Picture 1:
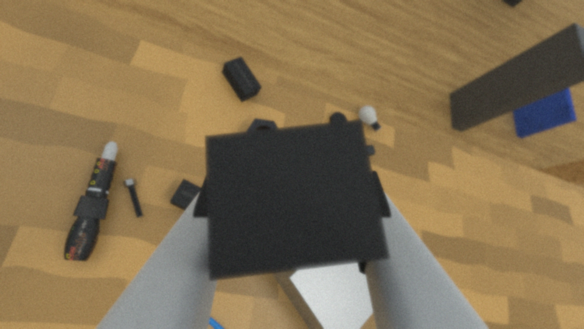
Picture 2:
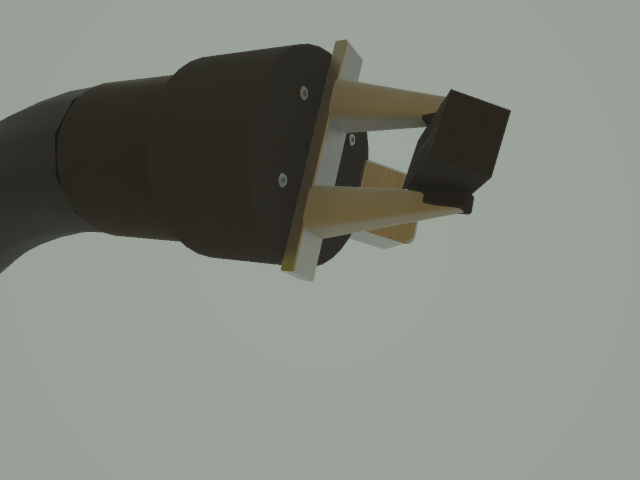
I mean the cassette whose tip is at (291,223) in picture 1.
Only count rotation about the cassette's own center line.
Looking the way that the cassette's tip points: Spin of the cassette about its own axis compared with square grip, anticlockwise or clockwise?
Anticlockwise
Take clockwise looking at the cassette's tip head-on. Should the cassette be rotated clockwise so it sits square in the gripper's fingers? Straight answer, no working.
No
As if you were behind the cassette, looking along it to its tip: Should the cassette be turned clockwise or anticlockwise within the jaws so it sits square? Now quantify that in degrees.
Clockwise, 7°
